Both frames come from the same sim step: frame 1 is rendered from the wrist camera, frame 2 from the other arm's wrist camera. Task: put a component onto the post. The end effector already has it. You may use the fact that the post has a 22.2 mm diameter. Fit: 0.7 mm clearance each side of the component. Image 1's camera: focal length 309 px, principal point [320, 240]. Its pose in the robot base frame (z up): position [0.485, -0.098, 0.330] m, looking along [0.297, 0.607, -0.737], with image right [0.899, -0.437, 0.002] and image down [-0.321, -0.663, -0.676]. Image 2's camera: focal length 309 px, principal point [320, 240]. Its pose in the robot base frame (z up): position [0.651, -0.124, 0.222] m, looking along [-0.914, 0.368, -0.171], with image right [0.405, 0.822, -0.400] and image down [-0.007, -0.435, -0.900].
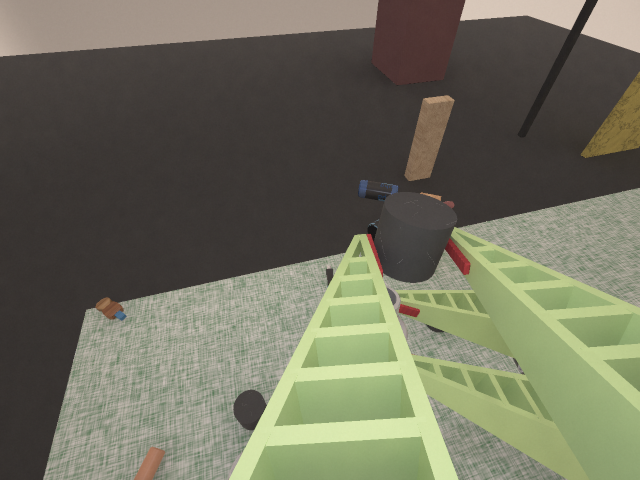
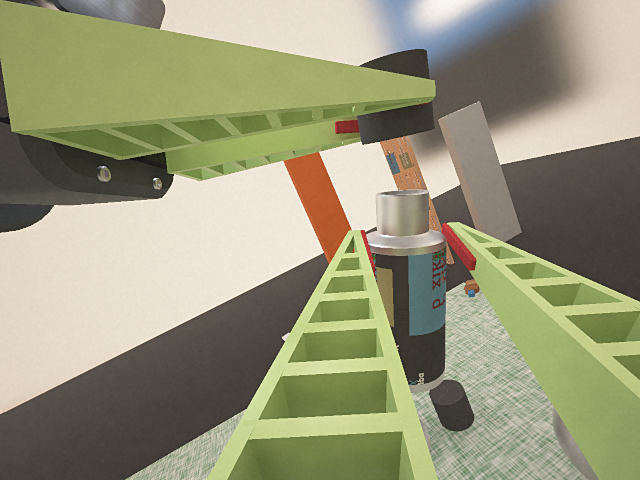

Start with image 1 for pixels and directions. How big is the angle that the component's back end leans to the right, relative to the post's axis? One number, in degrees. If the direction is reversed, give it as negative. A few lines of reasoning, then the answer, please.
Leading end at [402, 260]
20 mm back along its center line: [415, 222]
If it were straight, that would be at [410, 218]
The difference has a component of 5.1 px to the right
At about 2.61 px/mm, that's 5.1 / 2.61 = 2.0 mm
Its back end leans asin(2.0 / 20) = 6° that way, so its leading end points to the left
Final answer: 6
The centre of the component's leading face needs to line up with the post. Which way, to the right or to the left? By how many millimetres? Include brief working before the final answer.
Leading end at [402, 260], post at [377, 295]
Gap along the axis ≈ 22.2 mm
Pushed straight on, it lands at [393, 300]
Its miss has a component of 17.2 px to the right
Scale that way ≈ 2.18 px/mm
Offset = 17.2 / 2.18 = 7.9 mm
Final answer: Left, 7.9 mm
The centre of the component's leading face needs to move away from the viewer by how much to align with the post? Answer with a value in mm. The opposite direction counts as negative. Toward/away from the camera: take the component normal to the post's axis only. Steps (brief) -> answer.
Image 1: leading end at [402, 260], post at [377, 295]
Image 2: leading end at [397, 137], post at [401, 192]
Let g be the gap along the axis, d the offset away from image 1's camera, and s the offset to the right in image 1
s ≈ 7.9 mm
In image 1 it looks 16.9 mm out along the axis: 0.79 g + 0.61 d - 0.02 s = 16.9
In image 2 it looks -1.2 mm across the axis (right is positive): 1.0 d - 0.04 s = -1.2
Solving: g = 22.3 mm, d = -0.9 mm
Final answer: 0.9
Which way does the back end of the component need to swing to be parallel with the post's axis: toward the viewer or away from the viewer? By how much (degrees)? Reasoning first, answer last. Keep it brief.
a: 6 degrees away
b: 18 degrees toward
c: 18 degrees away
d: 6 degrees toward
If it were straight, the component would be seen about 60° from end-on
It's seen about 54° from end-on
Its back end leans 60 - 54 = 6° toward the viewer, so its leading end points away from the viewer
Final answer: a
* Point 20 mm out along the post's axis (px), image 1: [383, 260]
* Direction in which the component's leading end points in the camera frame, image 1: [-0.11, 0.80, 0.59]
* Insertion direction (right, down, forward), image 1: [-0.05, 0.88, 0.48]
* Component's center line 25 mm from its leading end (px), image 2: [387, 66]
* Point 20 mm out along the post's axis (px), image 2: [400, 143]
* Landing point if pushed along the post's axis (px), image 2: [398, 194]
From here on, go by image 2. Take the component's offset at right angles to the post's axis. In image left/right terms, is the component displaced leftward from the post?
Yes
